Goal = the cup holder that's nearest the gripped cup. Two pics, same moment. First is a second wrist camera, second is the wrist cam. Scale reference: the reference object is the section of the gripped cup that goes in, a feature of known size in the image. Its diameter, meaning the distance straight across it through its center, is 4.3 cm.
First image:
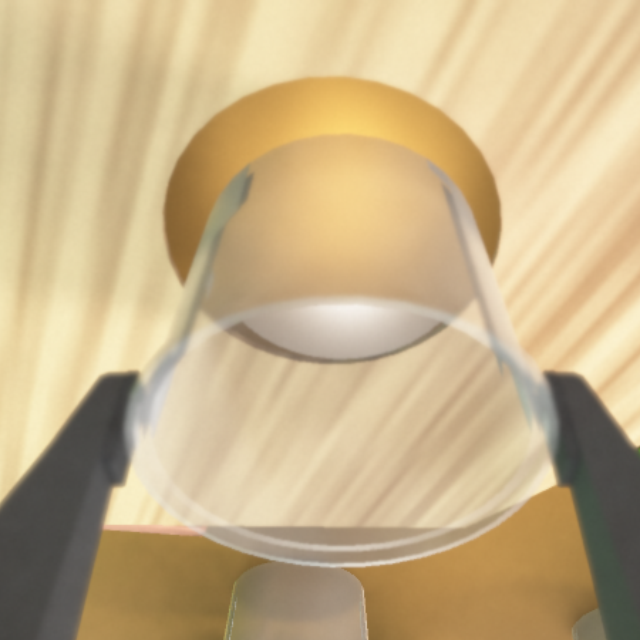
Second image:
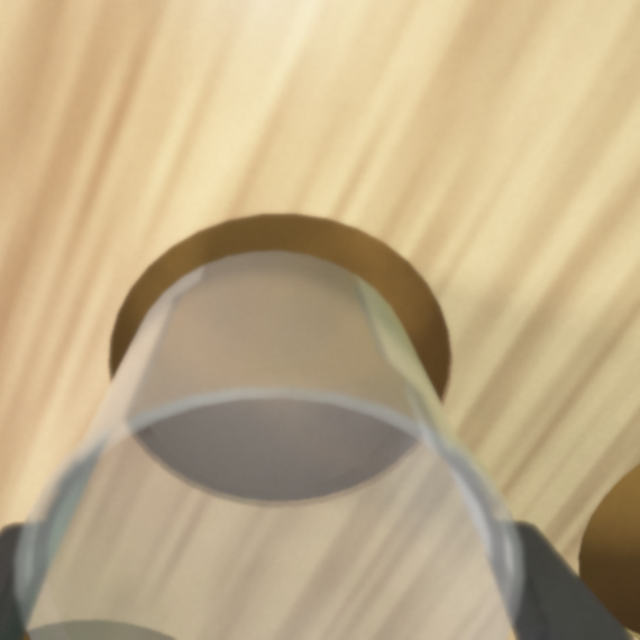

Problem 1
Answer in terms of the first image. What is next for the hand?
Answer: It's lined up and straight, so slide it straight in.
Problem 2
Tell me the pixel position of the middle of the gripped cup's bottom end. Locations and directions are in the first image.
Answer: (341, 262)
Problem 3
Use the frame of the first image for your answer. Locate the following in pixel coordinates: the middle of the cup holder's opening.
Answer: (332, 245)
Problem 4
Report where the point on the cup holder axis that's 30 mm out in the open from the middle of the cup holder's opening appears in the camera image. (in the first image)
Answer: (330, 378)
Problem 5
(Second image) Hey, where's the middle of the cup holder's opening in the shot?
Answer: (280, 374)
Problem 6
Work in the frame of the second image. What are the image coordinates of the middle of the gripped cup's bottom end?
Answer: (271, 380)
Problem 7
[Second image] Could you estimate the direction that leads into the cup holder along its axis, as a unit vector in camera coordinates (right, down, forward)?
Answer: [-0.01, -0.39, 0.92]
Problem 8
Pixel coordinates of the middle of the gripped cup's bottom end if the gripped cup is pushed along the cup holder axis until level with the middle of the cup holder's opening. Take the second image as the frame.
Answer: (271, 369)
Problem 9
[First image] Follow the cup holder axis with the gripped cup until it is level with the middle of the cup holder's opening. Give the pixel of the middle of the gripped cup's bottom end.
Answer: (341, 250)
